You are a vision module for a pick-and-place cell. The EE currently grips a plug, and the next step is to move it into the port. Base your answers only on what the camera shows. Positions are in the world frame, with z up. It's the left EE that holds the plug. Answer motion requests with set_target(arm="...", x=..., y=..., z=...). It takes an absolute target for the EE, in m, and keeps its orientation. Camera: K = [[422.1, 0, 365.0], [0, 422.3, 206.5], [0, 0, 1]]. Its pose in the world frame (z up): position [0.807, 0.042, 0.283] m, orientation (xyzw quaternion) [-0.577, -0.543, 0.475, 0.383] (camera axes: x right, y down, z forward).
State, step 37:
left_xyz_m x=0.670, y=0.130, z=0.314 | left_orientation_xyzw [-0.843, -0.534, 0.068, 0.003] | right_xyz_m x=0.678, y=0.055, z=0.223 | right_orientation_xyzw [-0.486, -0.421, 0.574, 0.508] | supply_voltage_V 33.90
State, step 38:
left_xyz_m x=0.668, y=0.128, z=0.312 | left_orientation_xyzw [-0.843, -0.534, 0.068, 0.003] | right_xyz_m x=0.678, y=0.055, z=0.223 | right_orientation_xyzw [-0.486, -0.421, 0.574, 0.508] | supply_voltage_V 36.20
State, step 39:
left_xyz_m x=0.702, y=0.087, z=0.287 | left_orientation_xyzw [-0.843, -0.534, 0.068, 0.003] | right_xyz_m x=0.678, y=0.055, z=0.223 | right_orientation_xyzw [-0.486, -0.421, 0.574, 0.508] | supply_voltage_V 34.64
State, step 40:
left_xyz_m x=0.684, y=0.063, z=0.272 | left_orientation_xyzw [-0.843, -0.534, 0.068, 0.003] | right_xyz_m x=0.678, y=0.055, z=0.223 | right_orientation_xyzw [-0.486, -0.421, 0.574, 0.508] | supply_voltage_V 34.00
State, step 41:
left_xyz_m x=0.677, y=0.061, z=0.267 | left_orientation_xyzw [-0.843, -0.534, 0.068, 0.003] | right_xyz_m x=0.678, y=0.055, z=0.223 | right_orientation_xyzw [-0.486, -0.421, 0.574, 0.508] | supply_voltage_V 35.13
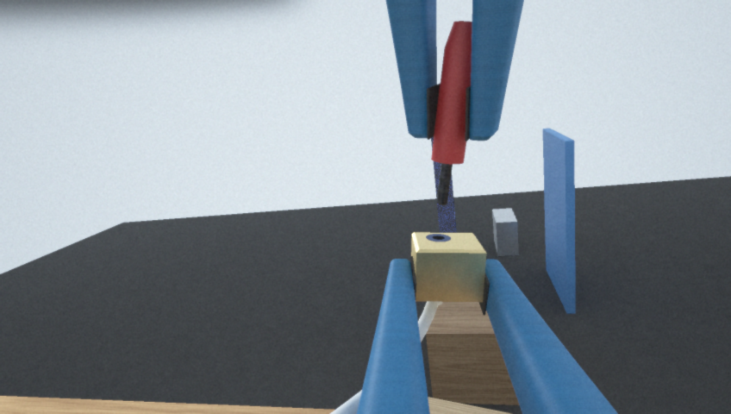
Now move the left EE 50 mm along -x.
set_target(arm="left", x=0.627, y=0.061, z=0.267)
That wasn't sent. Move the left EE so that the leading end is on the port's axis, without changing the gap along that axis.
set_target(arm="left", x=0.680, y=0.060, z=0.267)
